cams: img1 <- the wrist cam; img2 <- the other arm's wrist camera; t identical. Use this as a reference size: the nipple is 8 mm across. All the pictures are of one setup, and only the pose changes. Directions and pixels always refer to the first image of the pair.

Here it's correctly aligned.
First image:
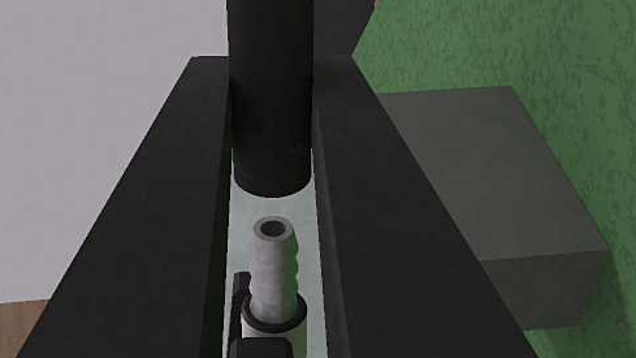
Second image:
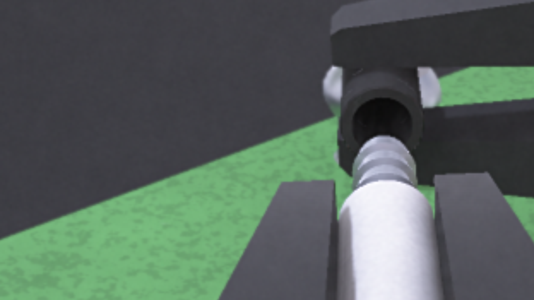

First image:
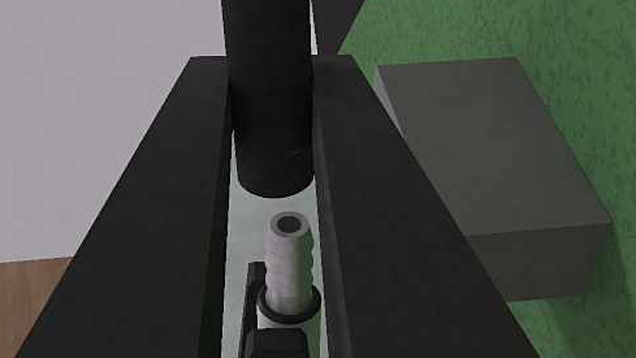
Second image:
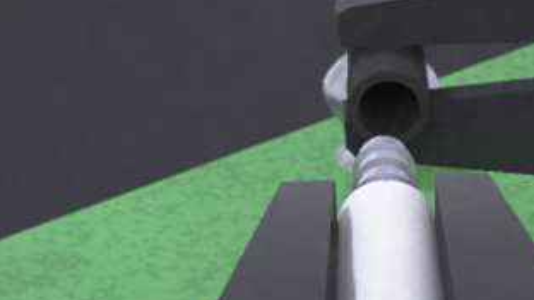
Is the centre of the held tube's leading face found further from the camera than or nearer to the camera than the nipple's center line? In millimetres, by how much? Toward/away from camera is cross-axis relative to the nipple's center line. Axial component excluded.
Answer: nearer, 1.0 mm
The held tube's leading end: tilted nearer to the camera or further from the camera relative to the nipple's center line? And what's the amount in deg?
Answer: 0°
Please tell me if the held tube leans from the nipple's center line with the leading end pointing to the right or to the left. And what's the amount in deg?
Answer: right, 2°
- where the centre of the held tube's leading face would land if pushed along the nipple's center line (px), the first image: [276, 228]
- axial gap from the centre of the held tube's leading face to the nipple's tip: 10.7 mm

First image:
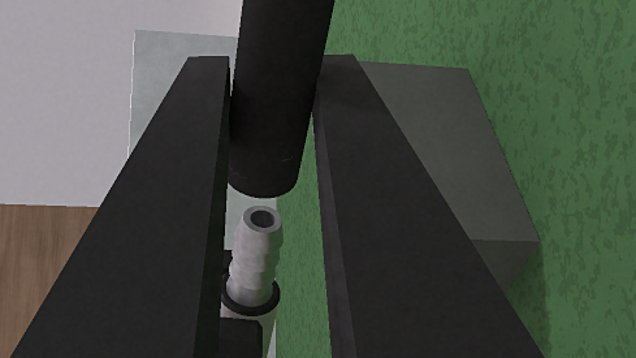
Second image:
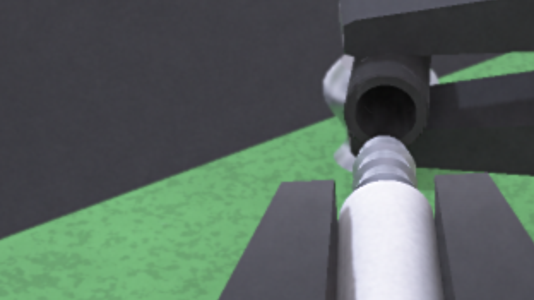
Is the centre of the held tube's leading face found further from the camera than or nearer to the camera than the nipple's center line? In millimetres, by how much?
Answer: nearer, 0.8 mm
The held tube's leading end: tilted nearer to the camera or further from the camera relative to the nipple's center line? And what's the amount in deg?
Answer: further, 4°
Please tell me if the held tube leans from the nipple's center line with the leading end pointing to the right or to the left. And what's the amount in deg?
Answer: right, 1°
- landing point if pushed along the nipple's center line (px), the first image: [251, 220]
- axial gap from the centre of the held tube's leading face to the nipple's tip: 10.0 mm
